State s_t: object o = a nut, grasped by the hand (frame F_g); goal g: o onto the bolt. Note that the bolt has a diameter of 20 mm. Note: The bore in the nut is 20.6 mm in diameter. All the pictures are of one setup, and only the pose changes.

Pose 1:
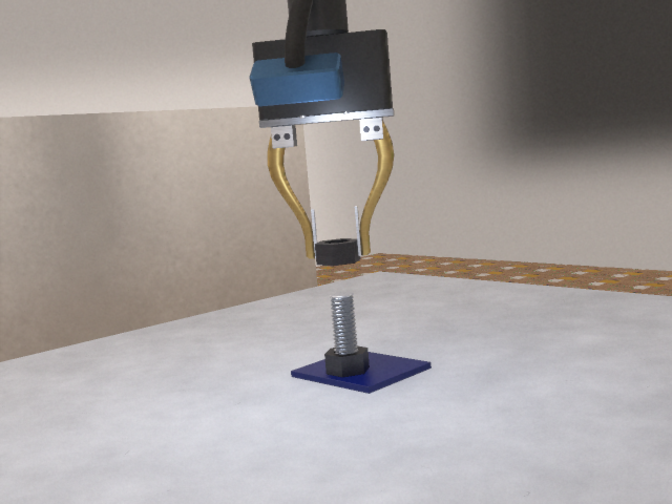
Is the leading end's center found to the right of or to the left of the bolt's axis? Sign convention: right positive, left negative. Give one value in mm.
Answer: 0.0
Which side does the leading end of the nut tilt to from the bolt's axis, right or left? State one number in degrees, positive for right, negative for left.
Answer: 0
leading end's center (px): (338, 262)
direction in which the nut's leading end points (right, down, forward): [0.08, 0.99, 0.13]
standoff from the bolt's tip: 26.1 mm

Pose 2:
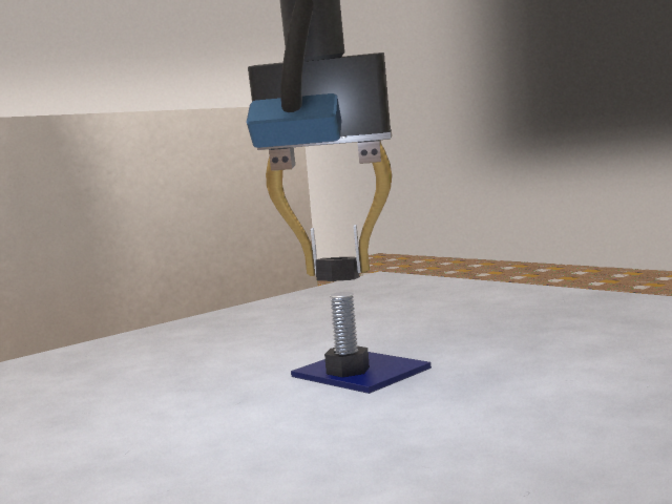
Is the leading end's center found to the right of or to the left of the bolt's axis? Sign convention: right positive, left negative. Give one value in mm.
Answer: -1.5
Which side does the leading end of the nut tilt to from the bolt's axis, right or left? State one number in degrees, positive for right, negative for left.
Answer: -2
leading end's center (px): (338, 279)
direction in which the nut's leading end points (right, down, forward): [0.05, 1.00, 0.06]
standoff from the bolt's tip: 10.5 mm

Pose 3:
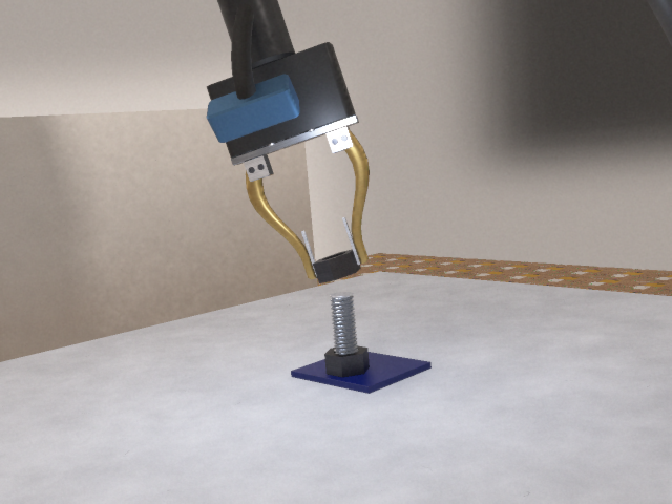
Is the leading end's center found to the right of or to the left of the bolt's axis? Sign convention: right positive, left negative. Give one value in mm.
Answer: +0.4
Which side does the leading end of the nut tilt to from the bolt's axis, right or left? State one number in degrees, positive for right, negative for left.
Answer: +14
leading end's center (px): (340, 276)
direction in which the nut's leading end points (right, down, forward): [0.32, 0.94, 0.09]
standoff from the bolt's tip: 14.4 mm

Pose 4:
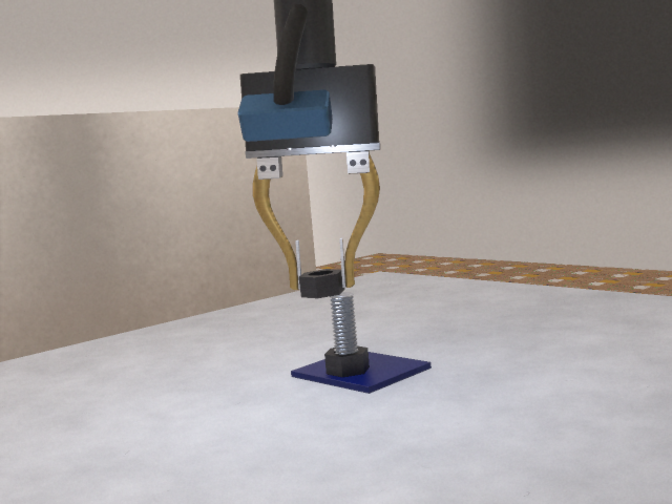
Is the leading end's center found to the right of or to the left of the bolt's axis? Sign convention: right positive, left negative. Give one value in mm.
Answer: -14.6
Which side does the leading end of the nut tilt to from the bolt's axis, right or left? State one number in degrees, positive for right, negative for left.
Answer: +2
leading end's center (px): (323, 293)
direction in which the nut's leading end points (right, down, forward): [0.12, 0.98, 0.14]
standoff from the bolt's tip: 2.0 mm

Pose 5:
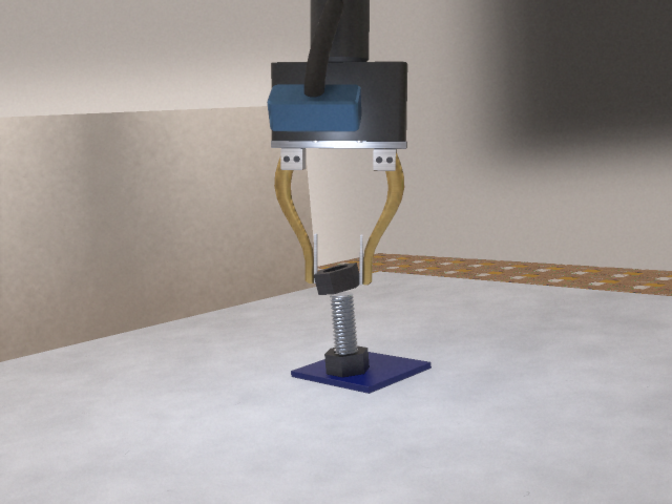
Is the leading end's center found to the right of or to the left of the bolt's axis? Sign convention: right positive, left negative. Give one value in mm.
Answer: -0.6
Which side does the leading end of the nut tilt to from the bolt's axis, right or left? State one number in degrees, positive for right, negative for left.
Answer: +9
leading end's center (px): (340, 289)
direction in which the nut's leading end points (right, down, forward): [0.24, 0.96, 0.12]
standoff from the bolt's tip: 5.3 mm

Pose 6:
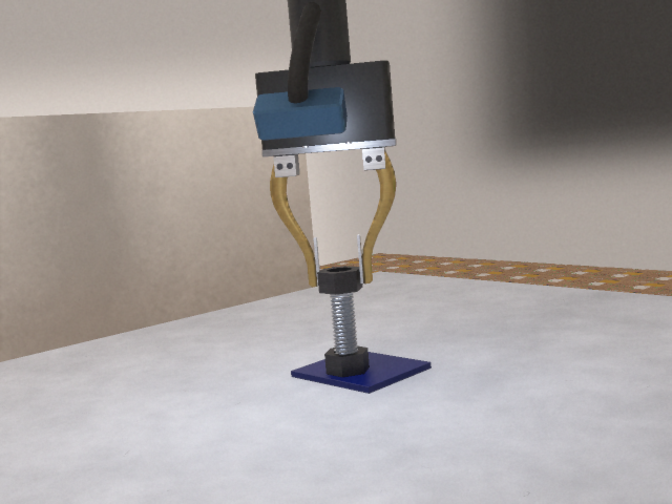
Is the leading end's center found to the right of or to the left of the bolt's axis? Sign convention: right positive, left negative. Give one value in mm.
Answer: 0.0
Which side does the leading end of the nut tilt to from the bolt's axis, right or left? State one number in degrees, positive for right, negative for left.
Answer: 0
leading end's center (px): (341, 290)
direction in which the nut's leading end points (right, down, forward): [0.09, 0.99, 0.13]
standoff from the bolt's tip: 3.1 mm

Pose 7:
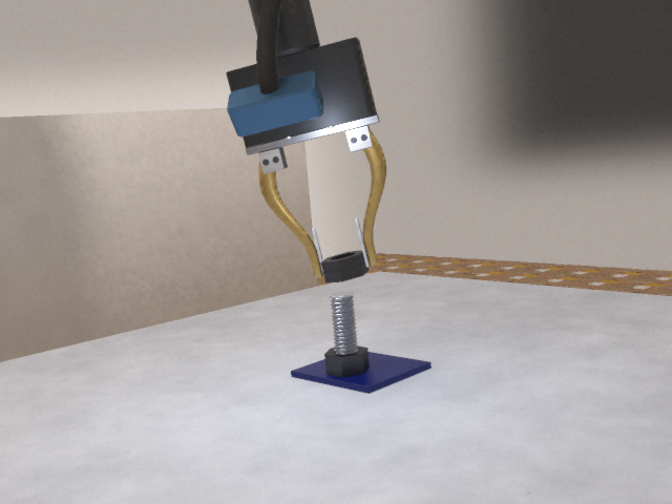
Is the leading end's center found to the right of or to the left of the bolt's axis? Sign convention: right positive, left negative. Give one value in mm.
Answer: +6.2
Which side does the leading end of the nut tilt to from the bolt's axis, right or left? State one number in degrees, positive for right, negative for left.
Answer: +9
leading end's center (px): (347, 276)
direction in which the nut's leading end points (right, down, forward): [0.24, 0.96, 0.13]
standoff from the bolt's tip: 15.3 mm

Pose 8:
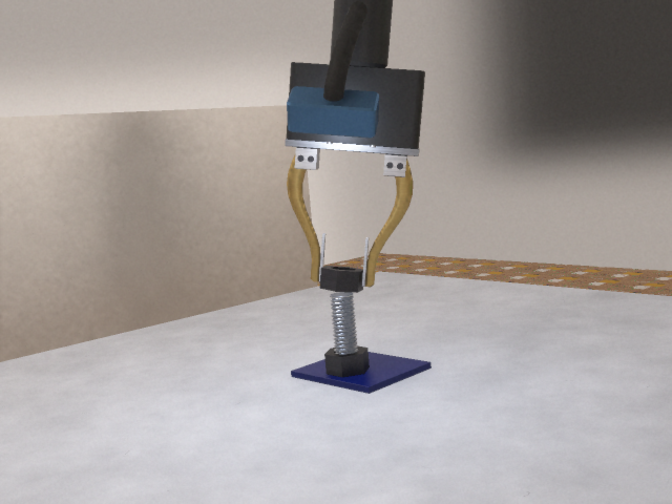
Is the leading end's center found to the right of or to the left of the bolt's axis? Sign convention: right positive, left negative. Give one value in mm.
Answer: +0.3
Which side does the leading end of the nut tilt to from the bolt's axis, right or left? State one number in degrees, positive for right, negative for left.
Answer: -10
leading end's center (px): (341, 289)
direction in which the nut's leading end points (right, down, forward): [-0.08, 0.99, 0.09]
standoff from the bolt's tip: 3.3 mm
